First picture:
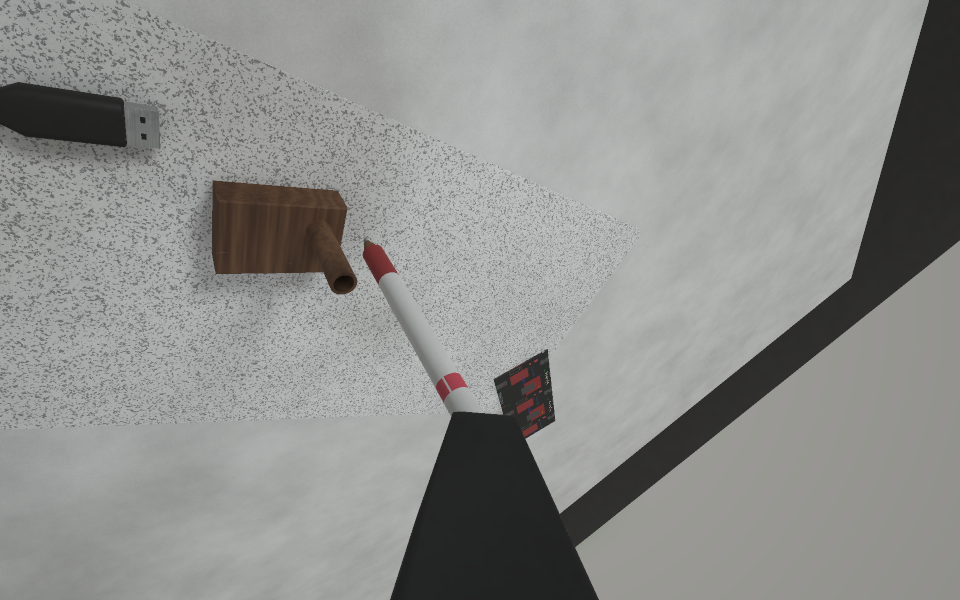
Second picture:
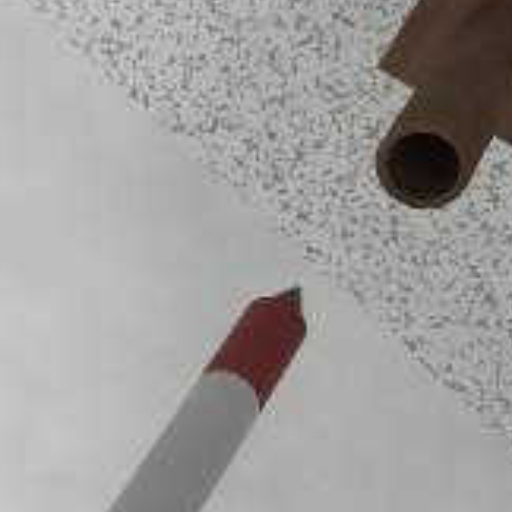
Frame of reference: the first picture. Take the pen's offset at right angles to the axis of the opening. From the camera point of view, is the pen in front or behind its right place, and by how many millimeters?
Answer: In front, 17 mm
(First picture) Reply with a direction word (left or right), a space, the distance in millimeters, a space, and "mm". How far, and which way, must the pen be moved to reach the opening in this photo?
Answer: left 16 mm
